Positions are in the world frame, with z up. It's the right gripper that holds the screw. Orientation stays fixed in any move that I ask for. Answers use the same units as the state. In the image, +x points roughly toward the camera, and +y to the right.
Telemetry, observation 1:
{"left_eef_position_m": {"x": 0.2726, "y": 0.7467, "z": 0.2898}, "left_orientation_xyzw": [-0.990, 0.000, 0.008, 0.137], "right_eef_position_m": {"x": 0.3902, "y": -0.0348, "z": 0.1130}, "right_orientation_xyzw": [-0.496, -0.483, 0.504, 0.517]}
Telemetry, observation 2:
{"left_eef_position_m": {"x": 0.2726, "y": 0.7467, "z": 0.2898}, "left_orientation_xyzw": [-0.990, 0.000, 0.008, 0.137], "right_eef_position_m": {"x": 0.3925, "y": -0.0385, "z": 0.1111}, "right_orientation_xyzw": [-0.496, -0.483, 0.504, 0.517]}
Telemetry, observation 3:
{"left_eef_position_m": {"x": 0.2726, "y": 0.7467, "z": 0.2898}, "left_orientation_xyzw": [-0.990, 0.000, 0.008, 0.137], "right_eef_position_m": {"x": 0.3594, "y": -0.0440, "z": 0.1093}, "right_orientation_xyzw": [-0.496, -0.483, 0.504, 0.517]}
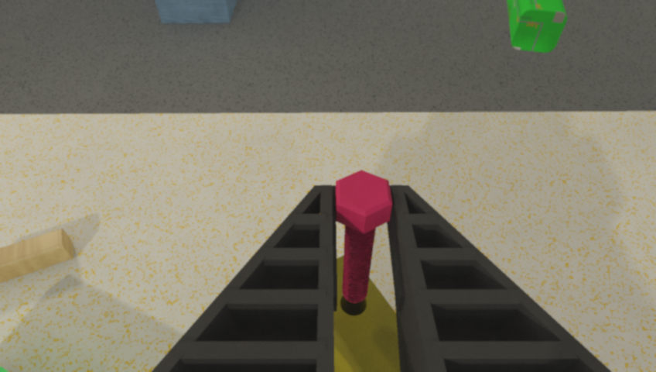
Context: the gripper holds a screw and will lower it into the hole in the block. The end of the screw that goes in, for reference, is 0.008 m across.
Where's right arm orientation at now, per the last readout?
[-0.496, -0.483, 0.504, 0.517]

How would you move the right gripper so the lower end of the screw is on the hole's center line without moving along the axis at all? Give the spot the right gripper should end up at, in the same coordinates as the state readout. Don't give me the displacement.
{"x": 0.3592, "y": -0.0440, "z": 0.1093}

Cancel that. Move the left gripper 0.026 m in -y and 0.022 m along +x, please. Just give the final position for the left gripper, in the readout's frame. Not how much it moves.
{"x": 0.2946, "y": 0.7207, "z": 0.2898}
